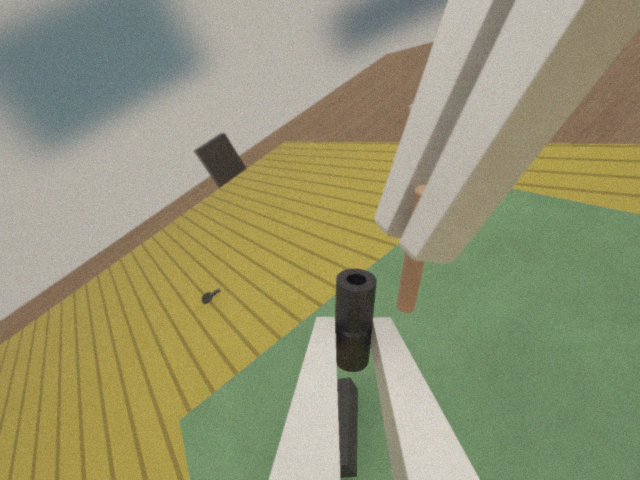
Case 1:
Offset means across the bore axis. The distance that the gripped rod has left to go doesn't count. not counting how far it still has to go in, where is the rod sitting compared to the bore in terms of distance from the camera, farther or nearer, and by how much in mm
nearer, 11.6 mm
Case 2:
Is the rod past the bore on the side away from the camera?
No
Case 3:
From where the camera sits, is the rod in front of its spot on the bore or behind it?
in front
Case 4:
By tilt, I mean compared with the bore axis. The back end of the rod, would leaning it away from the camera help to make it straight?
Yes
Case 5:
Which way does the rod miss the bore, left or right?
right
